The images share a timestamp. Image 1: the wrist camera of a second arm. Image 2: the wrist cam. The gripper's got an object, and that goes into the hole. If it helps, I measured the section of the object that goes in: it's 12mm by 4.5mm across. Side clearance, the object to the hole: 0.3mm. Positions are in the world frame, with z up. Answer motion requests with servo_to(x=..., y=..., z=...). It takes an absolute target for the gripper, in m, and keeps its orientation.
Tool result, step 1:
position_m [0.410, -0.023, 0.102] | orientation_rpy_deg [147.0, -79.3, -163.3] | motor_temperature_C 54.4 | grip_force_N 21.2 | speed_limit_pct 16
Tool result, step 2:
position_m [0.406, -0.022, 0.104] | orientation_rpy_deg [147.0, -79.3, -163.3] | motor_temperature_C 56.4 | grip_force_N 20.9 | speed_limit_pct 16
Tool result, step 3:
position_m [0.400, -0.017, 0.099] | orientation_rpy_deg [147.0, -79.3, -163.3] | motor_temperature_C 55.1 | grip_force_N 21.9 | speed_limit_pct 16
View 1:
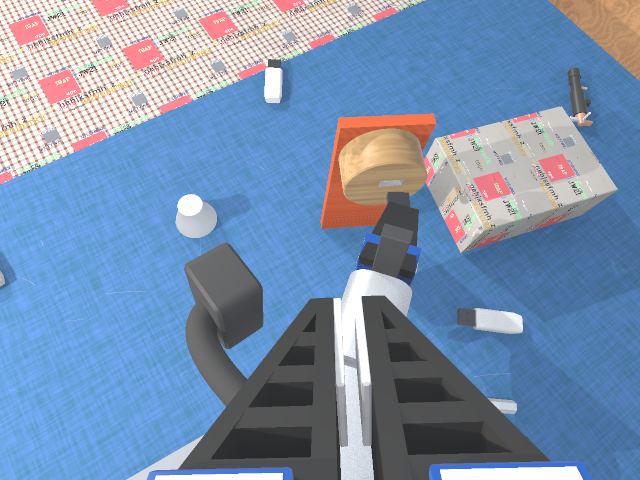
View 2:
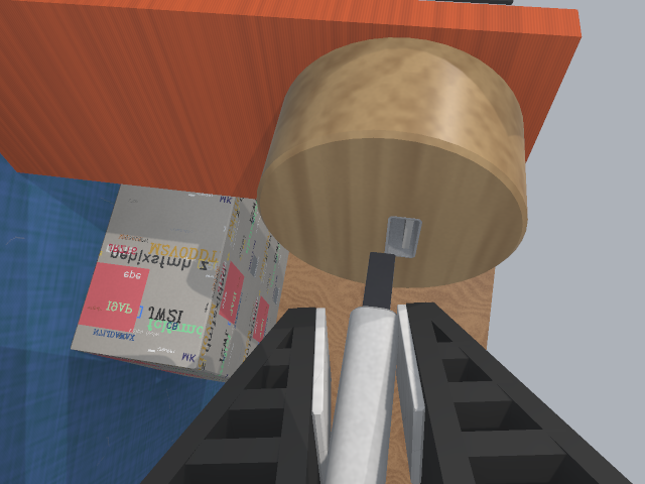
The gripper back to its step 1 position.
servo_to(x=0.410, y=-0.023, z=0.102)
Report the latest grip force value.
21.9 N
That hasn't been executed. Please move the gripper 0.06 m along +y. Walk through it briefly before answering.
Now at [0.400, -0.017, 0.099]
Move by [0.000, 0.060, 0.000]
x: 0.400 + 0.000 = 0.400
y: -0.017 + 0.060 = 0.043
z: 0.099 + 0.000 = 0.099
Final answer: servo_to(x=0.400, y=0.043, z=0.099)
